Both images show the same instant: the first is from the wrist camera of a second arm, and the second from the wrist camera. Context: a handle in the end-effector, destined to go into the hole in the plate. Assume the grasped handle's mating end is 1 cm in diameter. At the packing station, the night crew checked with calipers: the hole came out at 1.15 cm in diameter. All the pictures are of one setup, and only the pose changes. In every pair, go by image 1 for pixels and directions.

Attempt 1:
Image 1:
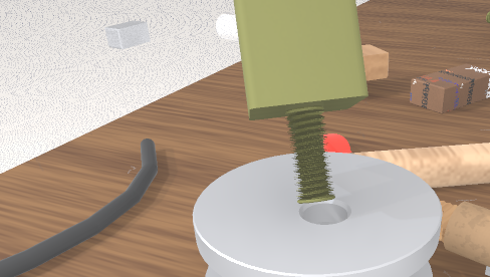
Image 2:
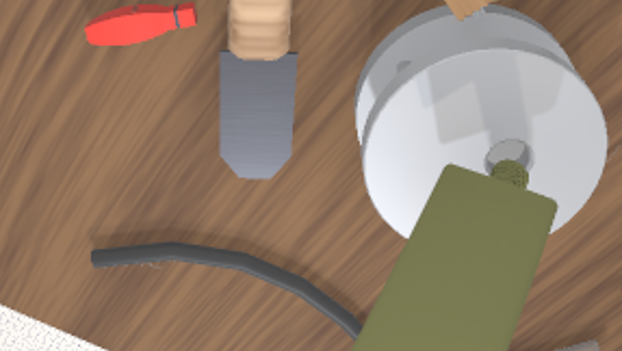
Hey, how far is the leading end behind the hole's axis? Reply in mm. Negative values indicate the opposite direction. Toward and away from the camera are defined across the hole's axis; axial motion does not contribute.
-0.4

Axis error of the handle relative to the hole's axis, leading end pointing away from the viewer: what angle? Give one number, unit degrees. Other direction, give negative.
-25
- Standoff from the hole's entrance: 3.2 mm

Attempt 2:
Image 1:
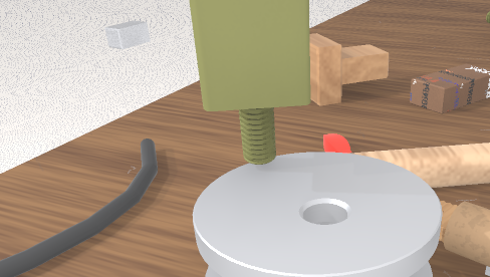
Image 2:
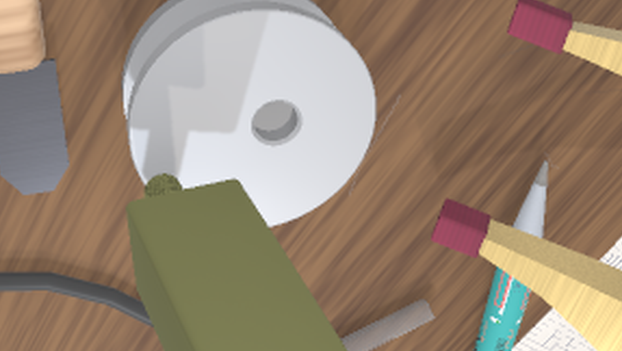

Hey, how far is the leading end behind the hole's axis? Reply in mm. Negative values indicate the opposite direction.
29.2

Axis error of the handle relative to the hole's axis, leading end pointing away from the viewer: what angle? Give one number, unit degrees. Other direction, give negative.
9
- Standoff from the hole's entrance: 2.8 mm

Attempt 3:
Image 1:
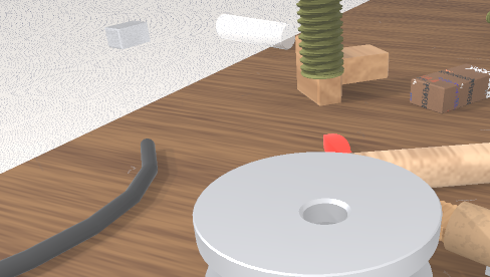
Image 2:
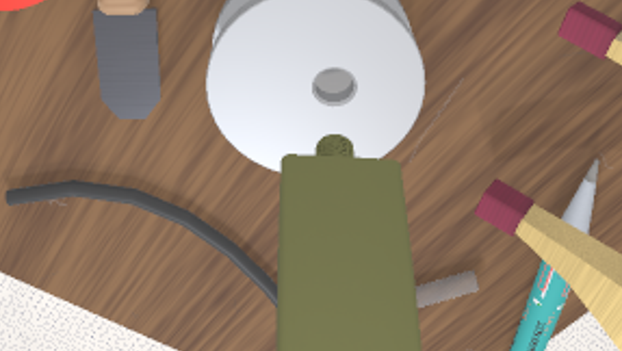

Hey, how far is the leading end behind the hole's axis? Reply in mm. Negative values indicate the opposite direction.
2.0

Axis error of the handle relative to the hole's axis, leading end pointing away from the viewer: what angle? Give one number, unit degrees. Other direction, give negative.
-1
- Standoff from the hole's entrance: 34.1 mm

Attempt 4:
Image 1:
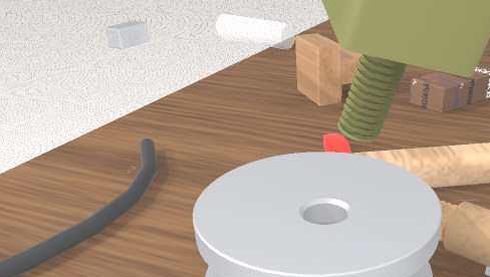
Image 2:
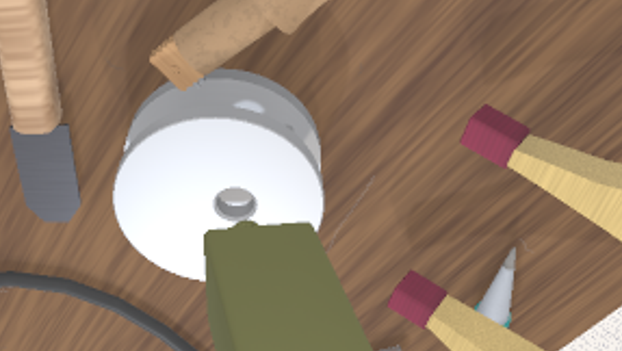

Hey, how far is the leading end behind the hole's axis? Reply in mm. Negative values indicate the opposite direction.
-2.5

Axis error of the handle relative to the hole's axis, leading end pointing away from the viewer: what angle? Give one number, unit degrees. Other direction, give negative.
8
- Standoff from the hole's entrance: 22.4 mm

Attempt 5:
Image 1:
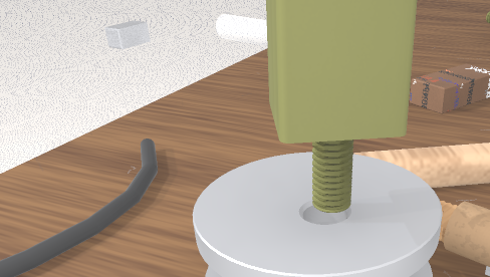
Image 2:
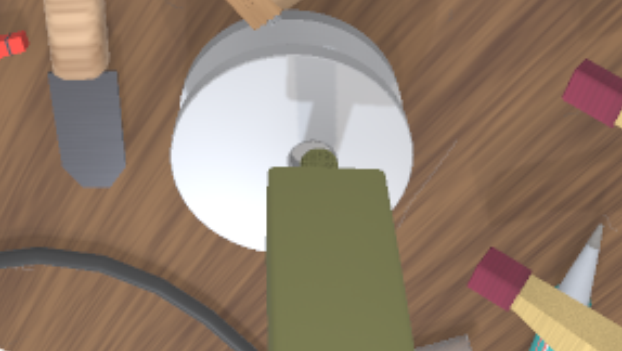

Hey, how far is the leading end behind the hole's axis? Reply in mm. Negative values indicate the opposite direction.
-1.2

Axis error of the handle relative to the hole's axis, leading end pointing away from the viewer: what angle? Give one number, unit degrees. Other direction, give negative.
1
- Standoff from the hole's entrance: 2.8 mm

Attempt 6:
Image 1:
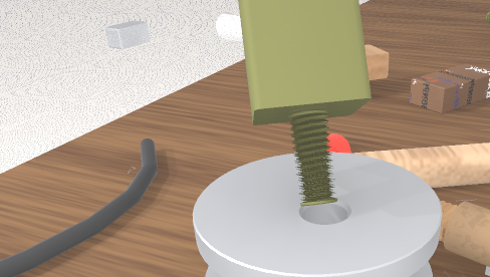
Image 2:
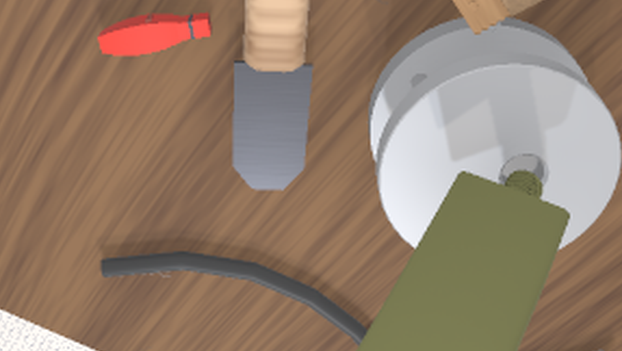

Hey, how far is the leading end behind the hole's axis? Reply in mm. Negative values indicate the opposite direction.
-0.3

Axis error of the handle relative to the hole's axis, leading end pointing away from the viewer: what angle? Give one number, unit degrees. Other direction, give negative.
-28
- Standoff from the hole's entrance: 2.3 mm
